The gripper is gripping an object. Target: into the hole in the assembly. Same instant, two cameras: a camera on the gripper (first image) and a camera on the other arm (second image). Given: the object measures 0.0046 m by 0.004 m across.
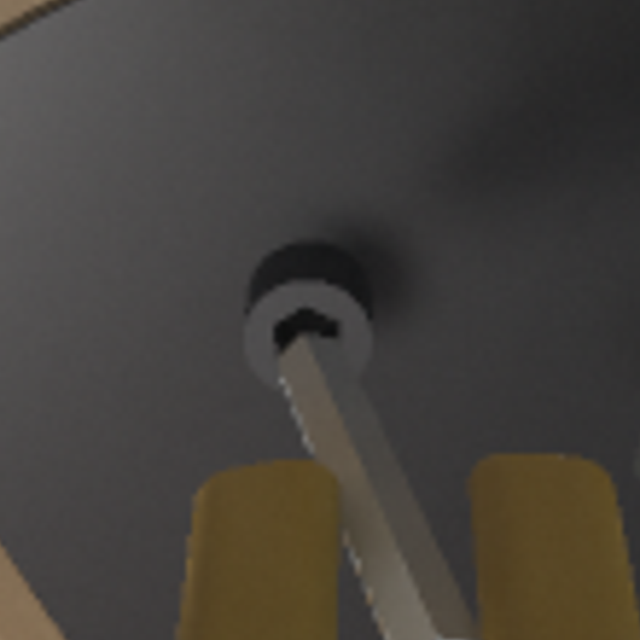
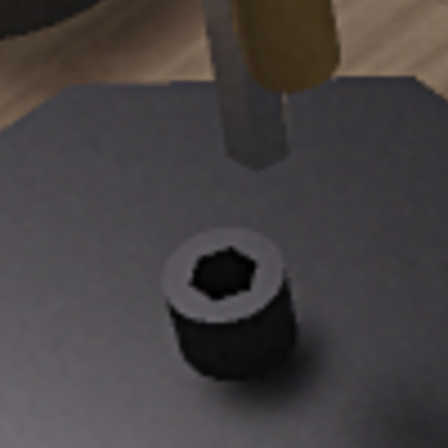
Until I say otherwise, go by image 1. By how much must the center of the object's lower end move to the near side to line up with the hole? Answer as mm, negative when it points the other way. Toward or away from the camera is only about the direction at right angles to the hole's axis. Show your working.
Image 1: tip at (312, 364), hole at (307, 340)
Image 2: tip at (259, 143), hole at (223, 274)
Let g be the gap along the axis, d the offset away from image 1's camera, and s the offset to the right in image 1
s ≈ 0.4 mm
In image 1 it looks 1.4 mm out along the axis: 0.44 g + 0.9 d = 1.4
In image 2 it looks 7.6 mm out along the axis: 0.66 g + 0.02 d - 0.75 s = 7.6
Solving: g = 12.1 mm, d = -4.4 mm
Final answer: -4.4
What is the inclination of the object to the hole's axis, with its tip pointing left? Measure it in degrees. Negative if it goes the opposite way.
+11
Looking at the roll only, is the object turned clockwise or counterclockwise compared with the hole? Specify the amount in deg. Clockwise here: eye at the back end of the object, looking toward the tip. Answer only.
Counterclockwise, 9°
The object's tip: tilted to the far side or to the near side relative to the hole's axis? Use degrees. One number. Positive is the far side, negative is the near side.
+2
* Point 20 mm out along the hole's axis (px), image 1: (300, 492)
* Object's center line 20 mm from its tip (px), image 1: (381, 524)
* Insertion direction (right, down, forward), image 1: [-0.02, -0.37, 0.93]
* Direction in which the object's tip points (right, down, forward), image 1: [-0.22, -0.34, 0.91]
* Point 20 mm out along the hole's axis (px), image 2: (172, 62)
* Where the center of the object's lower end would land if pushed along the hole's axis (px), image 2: (284, 264)
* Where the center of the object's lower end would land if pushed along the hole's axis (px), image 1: (316, 282)
